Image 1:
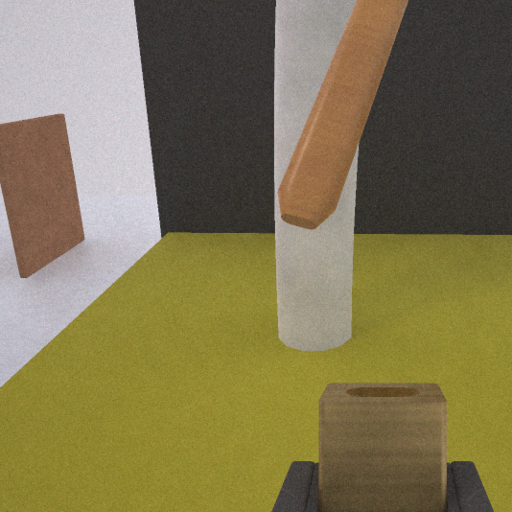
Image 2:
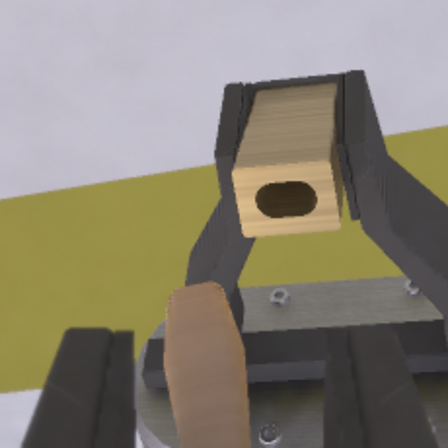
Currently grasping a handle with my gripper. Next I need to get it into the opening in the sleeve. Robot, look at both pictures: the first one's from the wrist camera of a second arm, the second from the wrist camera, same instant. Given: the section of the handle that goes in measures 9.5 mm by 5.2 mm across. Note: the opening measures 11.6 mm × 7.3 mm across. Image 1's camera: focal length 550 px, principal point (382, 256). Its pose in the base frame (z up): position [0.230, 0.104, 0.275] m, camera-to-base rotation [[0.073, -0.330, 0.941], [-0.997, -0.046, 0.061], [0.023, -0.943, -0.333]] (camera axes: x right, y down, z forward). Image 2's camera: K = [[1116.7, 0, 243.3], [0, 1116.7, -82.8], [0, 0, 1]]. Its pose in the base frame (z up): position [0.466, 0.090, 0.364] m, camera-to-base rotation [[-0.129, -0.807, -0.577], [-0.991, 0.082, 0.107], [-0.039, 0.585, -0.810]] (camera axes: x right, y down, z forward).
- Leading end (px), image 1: (298, 221)
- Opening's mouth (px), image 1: (382, 391)
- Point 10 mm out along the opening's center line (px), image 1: (382, 327)
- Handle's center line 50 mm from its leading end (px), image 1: (379, 8)
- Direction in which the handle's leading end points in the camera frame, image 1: [-0.25, 0.86, -0.45]
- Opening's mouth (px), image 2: (286, 199)
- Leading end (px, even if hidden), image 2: (196, 298)
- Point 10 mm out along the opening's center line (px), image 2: (280, 227)
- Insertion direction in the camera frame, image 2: [0.13, -0.25, 0.96]
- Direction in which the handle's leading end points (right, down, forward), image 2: [-0.06, 0.21, 0.98]
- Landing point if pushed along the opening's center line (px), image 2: (220, 216)
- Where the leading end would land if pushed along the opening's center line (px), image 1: (297, 395)

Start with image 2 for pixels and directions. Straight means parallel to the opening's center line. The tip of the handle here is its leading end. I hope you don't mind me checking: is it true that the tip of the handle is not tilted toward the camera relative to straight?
Yes

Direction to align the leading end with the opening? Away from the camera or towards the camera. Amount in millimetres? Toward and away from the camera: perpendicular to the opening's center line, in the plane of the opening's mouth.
Towards, 7 mm

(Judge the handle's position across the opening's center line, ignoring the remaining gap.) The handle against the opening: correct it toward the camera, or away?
toward the camera

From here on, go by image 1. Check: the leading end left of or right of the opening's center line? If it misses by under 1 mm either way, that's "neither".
Left

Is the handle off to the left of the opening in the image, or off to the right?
It's off to the left.
